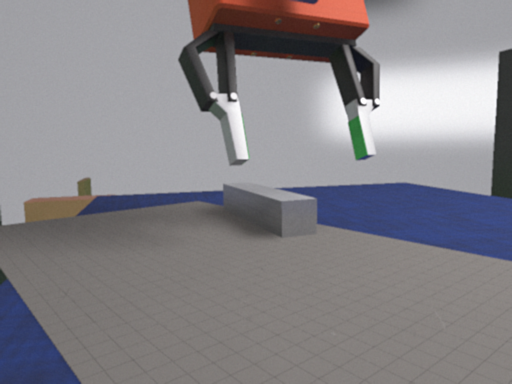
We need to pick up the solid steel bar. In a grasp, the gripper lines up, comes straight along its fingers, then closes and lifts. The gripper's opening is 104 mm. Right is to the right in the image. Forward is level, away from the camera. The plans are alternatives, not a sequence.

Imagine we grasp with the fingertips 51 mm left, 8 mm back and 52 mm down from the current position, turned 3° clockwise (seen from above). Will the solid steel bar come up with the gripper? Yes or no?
No

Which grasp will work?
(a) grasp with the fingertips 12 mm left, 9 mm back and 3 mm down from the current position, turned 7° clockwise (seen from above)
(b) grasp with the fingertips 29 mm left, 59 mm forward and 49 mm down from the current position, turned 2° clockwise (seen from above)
(b)

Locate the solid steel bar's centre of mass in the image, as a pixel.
(262, 204)

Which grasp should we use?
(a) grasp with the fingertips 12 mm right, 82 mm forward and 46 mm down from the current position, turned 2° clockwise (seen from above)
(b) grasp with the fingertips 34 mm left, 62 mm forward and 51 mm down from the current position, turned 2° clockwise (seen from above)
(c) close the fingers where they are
(b)

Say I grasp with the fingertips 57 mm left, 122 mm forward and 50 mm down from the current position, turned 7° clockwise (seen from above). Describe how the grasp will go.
It swings in the fingers, since they grip too far from its center of mass.

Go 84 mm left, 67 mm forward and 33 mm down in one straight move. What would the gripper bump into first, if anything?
The solid steel bar

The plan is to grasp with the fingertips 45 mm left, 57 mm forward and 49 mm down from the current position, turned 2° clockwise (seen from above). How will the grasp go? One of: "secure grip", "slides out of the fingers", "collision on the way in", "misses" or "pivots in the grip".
secure grip

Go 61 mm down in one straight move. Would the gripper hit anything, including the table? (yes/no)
yes

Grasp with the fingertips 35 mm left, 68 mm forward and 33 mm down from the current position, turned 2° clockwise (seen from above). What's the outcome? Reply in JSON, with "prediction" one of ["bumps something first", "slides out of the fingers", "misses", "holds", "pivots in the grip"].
{"prediction": "holds"}

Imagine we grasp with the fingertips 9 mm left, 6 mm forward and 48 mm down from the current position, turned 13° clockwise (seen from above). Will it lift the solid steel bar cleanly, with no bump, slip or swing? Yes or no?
No
